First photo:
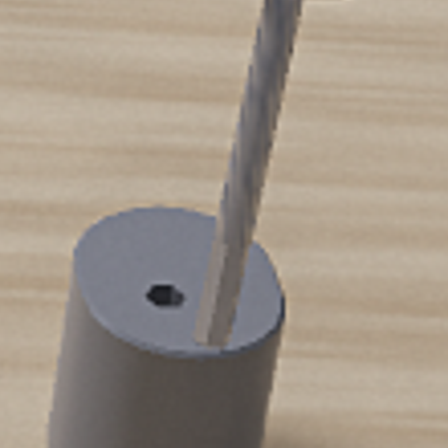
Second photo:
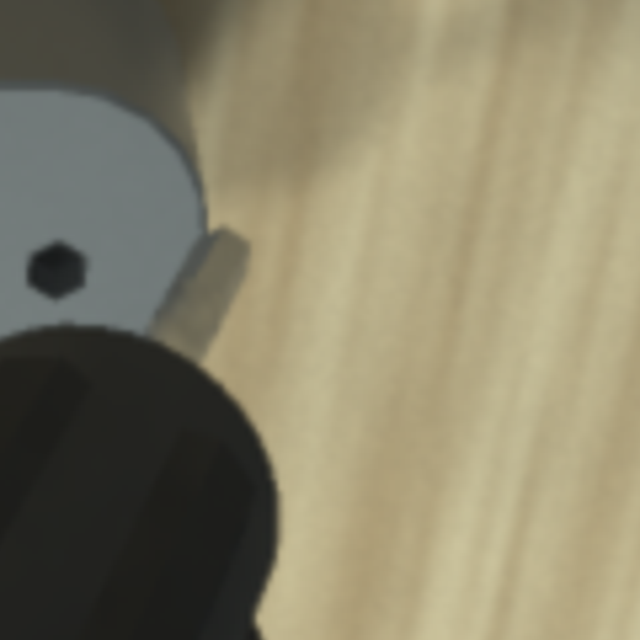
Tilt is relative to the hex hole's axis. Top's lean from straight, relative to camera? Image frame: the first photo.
16° away from the camera.

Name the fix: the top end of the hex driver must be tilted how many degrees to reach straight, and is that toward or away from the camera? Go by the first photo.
16 degrees toward the camera

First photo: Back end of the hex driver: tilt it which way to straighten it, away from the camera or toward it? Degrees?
Toward the camera, 16°

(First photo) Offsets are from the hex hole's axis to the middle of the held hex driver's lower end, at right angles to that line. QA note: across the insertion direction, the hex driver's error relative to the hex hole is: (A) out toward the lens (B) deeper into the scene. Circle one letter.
A

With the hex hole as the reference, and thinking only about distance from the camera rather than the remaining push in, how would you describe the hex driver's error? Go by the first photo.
Closer to the camera than the target

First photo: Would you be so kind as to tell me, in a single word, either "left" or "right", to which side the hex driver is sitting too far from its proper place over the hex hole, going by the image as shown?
right

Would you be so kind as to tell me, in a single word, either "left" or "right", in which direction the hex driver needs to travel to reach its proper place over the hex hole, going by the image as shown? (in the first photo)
left

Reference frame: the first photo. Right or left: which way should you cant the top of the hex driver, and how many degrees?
Left, 2 degrees

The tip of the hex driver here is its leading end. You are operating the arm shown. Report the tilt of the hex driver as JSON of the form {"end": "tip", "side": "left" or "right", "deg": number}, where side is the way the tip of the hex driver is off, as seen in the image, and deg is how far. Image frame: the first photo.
{"end": "tip", "side": "left", "deg": 2}

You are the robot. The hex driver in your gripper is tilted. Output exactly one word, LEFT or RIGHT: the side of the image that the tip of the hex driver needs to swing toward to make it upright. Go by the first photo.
RIGHT
